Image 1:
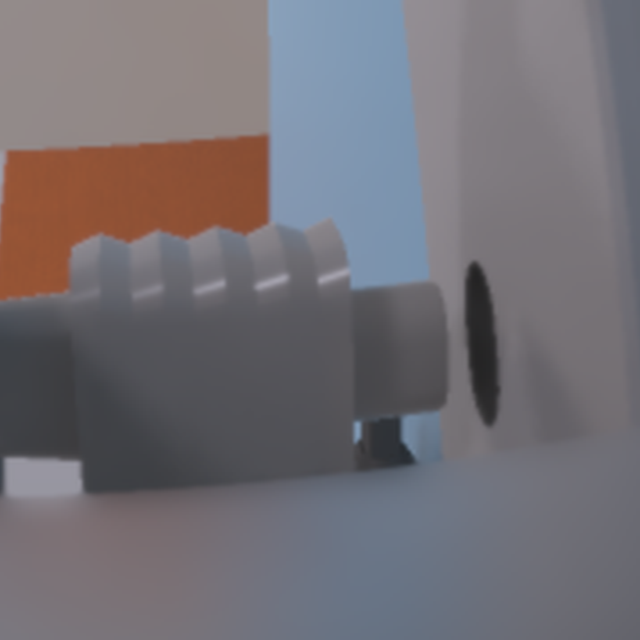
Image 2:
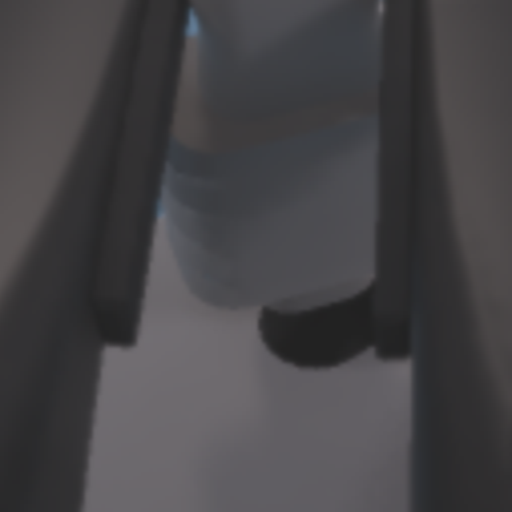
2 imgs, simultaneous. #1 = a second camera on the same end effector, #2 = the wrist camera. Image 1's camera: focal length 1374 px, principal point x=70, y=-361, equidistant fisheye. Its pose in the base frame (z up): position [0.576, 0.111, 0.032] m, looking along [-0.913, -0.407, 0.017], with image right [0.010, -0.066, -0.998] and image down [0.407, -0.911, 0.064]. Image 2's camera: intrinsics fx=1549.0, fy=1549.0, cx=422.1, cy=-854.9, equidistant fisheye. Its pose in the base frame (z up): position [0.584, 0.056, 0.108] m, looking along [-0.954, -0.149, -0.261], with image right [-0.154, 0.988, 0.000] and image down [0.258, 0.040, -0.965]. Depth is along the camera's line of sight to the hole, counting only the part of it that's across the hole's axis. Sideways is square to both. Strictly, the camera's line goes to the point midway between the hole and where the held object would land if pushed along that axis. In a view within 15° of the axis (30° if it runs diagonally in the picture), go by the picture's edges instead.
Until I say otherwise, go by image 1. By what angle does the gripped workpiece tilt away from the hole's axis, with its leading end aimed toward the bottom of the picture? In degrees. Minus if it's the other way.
0
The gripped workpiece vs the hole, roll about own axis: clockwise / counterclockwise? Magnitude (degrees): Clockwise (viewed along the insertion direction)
Clockwise, 18°
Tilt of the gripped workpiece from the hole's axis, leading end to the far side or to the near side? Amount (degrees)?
Near side, 1°
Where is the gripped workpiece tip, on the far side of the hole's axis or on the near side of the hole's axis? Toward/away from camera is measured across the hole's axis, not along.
Far side
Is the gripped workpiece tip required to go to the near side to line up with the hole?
Yes
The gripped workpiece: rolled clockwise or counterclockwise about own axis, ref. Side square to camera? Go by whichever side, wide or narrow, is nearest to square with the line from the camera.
Clockwise
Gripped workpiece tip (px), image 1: x=438, y=345
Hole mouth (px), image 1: x=481, y=344
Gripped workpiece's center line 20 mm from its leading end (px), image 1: x=118, y=375
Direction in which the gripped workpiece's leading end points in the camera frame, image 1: [1.00, -0.07, -0.03]
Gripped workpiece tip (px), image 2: x=311, y=274
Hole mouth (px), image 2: x=334, y=312
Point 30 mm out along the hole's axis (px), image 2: x=314, y=39
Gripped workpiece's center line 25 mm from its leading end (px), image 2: x=290, y=43
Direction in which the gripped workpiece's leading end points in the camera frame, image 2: [0.01, 0.97, 0.25]
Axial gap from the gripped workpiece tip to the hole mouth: 2 mm
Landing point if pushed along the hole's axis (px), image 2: x=313, y=290
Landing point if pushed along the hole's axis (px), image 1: x=472, y=340
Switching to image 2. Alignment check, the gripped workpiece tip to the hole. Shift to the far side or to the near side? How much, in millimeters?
Near side, 2 mm
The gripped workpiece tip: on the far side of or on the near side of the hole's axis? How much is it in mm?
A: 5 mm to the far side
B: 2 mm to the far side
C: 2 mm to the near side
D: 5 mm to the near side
B
